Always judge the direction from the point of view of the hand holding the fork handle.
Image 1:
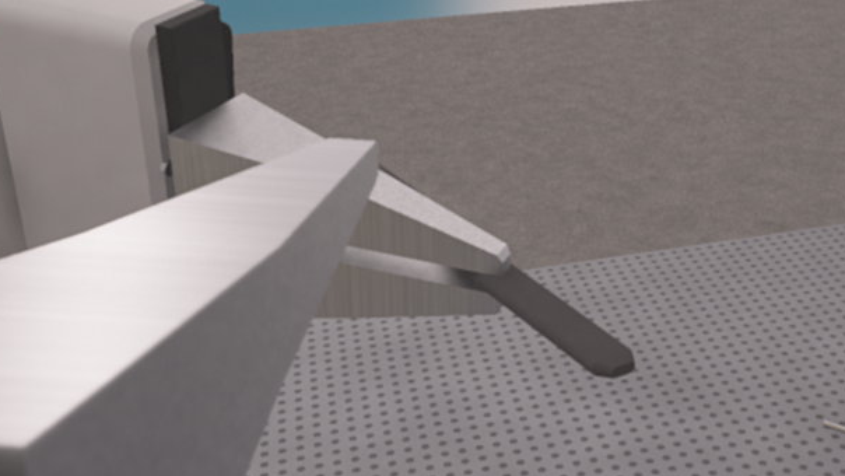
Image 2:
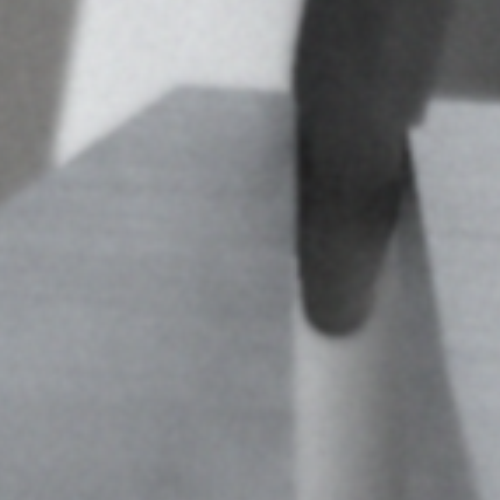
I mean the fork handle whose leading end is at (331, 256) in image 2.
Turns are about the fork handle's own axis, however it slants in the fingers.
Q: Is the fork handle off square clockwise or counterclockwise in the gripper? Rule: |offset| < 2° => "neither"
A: counterclockwise
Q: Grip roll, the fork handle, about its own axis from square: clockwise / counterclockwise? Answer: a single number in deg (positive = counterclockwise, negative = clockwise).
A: +8
